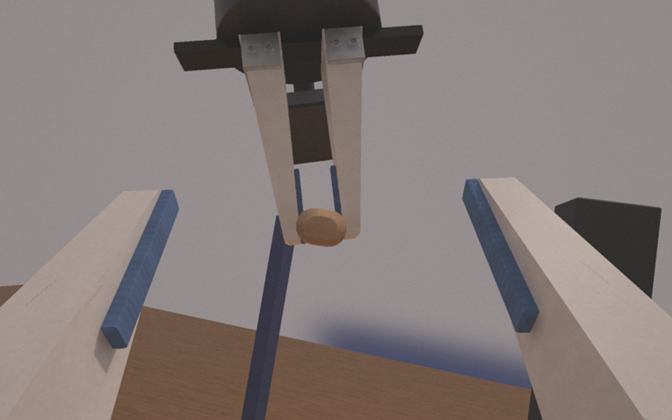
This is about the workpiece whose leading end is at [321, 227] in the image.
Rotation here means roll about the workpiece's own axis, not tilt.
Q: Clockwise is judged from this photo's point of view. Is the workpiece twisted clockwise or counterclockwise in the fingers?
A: Clockwise
